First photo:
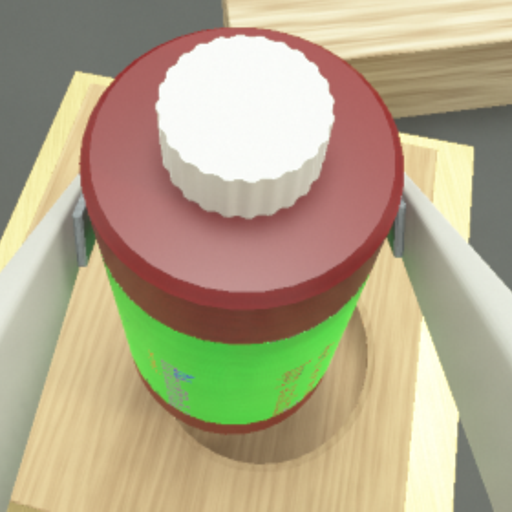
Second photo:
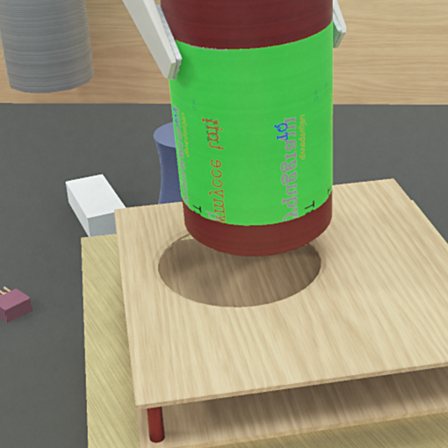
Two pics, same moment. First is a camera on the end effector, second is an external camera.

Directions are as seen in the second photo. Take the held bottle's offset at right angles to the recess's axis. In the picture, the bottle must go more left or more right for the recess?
More left
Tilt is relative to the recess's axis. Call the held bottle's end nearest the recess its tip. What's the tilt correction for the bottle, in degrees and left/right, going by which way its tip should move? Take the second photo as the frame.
1.5° left
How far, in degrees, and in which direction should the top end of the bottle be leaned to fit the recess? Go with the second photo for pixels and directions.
1.5° to the right
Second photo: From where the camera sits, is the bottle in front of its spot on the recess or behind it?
behind
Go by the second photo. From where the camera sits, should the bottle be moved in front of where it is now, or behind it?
in front
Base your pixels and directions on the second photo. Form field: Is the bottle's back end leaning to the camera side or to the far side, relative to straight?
The back end leans 3.1° to the camera side.
